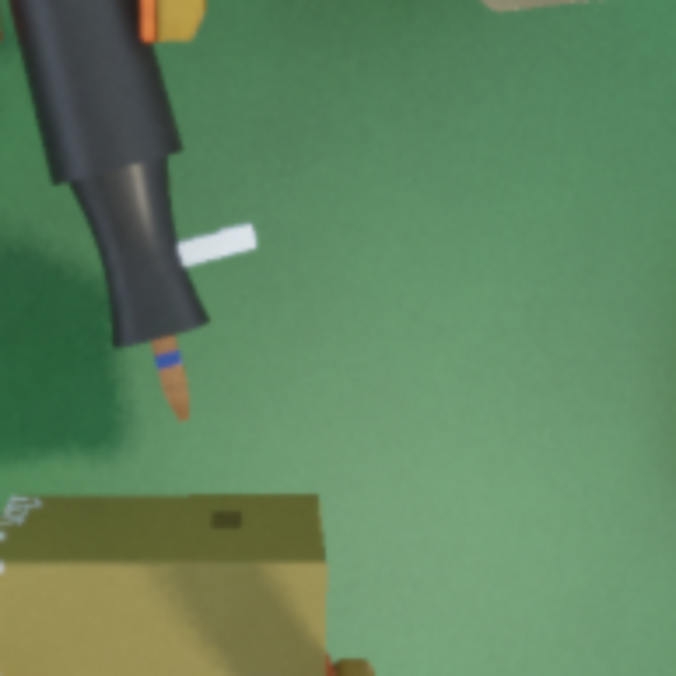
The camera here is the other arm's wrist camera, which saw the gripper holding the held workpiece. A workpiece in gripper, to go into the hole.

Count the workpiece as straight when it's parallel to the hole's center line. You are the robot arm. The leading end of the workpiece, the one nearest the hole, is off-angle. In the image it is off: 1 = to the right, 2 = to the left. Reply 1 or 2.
1
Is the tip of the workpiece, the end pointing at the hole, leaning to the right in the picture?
Yes
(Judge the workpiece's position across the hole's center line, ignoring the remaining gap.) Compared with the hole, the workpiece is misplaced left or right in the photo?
Left
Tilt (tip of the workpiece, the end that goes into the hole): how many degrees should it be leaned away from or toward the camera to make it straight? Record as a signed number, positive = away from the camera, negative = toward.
4°
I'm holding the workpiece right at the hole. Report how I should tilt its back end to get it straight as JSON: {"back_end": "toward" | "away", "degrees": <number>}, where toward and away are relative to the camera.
{"back_end": "toward", "degrees": 4}
